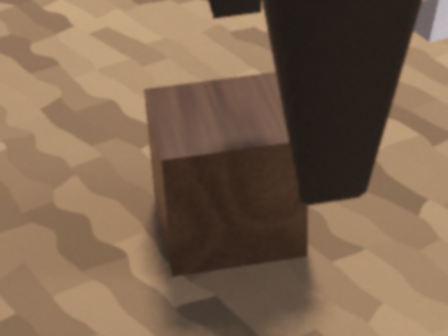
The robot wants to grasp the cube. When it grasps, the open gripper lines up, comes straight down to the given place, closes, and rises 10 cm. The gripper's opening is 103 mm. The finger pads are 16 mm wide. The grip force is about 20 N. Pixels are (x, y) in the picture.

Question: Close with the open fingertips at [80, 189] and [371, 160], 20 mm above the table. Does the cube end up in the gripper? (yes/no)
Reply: yes
